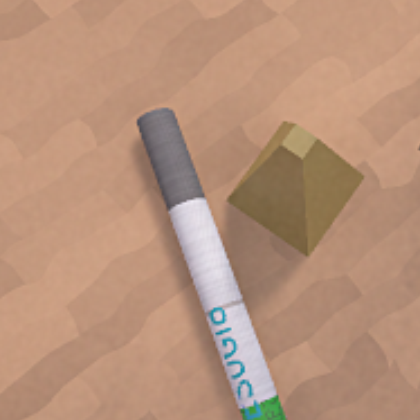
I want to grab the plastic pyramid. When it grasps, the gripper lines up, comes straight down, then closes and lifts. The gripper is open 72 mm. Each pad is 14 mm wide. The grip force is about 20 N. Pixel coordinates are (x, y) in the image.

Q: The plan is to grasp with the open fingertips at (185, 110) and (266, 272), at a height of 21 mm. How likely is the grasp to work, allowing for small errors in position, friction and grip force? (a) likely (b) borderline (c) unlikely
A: c
